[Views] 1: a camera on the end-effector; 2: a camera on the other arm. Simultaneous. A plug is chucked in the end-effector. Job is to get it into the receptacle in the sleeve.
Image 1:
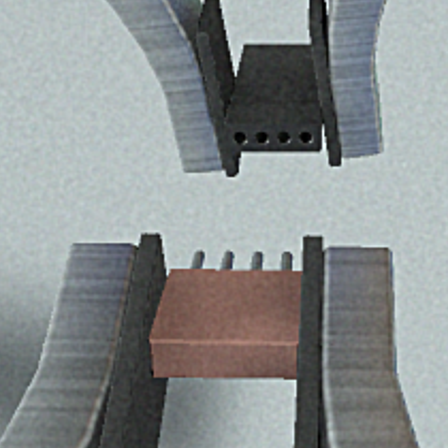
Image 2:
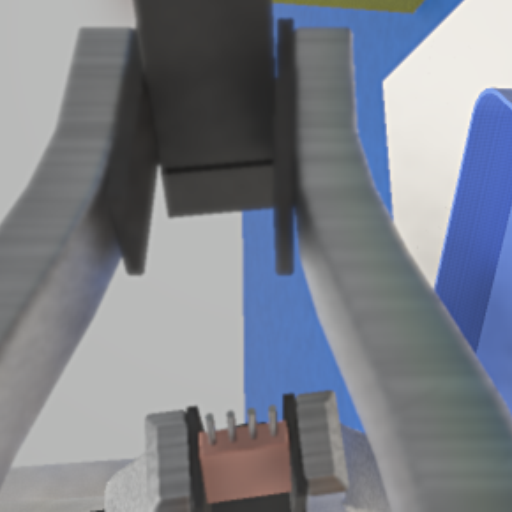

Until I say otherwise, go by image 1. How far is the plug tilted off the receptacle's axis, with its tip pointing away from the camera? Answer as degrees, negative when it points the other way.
3

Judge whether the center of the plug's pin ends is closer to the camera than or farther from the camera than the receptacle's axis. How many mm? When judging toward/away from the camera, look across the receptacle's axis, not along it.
closer, 5.0 mm

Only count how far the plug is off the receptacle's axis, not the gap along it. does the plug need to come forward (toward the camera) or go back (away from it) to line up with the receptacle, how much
back, 5.0 mm

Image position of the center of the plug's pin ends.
(243, 256)

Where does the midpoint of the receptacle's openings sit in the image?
(272, 138)

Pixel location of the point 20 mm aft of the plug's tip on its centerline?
(227, 344)

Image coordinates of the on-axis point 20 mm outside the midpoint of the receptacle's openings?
(264, 194)

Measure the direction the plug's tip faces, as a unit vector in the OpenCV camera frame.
[0.00, -0.42, 0.91]

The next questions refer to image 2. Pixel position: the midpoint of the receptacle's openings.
(224, 199)

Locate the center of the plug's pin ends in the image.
(240, 412)

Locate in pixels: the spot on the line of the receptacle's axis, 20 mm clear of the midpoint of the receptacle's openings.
(233, 287)

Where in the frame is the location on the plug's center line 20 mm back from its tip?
(247, 476)

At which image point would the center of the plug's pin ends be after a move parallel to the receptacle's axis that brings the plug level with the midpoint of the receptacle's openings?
(221, 228)

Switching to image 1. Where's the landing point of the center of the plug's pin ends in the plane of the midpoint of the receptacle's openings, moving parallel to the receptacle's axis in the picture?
(267, 107)

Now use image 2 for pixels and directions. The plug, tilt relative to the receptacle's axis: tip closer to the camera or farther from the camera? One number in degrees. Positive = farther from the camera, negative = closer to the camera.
3

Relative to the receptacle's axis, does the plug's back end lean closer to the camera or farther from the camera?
closer
